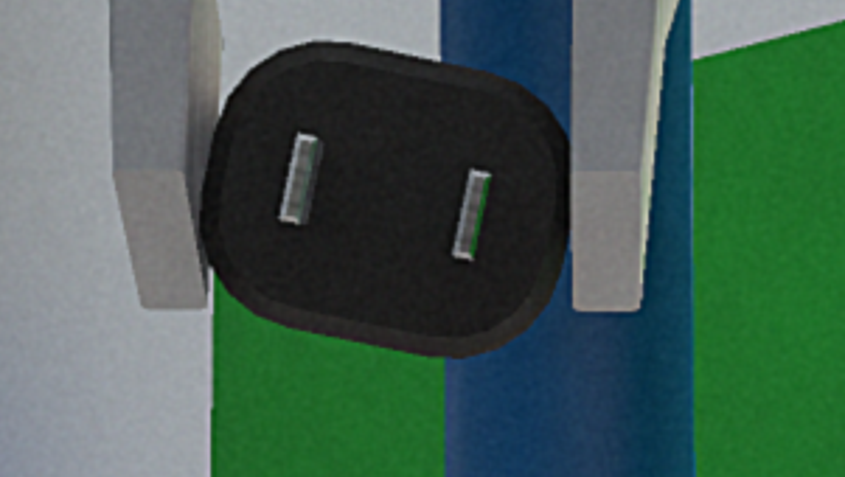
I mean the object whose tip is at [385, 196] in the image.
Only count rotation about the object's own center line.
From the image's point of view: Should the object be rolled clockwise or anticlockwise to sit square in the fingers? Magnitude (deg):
anticlockwise, 12°
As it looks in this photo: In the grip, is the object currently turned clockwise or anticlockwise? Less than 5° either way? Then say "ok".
clockwise
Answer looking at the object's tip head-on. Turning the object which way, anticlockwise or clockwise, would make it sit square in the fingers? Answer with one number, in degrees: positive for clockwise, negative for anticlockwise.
-12
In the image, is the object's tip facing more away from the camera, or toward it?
toward
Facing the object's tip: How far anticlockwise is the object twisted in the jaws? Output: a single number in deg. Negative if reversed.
-12
